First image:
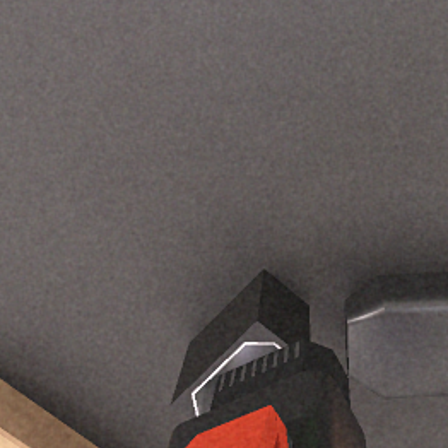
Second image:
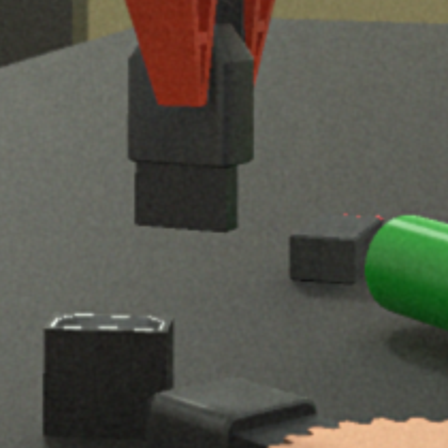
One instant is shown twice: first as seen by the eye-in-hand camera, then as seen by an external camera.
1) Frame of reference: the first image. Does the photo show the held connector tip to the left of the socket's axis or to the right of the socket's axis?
right
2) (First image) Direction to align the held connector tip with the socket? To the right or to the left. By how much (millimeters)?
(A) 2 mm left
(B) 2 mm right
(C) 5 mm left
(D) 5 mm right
C
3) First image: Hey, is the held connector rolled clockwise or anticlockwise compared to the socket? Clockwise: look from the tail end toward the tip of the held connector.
clockwise
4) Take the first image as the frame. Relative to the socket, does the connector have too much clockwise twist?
Yes.
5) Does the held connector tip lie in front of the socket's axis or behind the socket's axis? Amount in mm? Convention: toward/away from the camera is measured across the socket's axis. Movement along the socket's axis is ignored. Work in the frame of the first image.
13 mm in front
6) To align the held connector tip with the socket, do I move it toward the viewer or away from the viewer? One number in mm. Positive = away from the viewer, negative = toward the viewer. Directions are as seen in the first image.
+13
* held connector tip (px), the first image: (274, 379)
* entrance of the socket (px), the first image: (240, 384)
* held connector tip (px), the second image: (189, 226)
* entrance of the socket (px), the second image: (109, 322)
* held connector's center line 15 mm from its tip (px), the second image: (190, 138)
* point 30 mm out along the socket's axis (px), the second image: (110, 146)
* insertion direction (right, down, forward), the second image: [-0.01, 1.00, 0.03]
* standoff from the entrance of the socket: 16 mm
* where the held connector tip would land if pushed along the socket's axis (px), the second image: (189, 319)
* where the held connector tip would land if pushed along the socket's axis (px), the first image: (278, 316)
